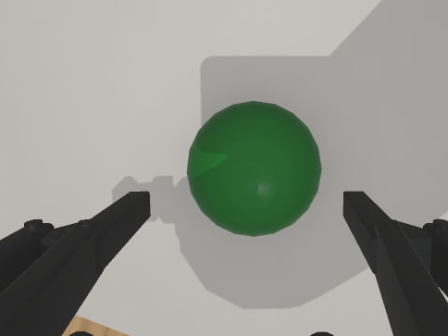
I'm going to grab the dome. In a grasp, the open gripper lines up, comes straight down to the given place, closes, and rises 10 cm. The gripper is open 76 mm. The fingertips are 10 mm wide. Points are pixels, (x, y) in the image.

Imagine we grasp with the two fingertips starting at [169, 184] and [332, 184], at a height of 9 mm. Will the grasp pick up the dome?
Yes.
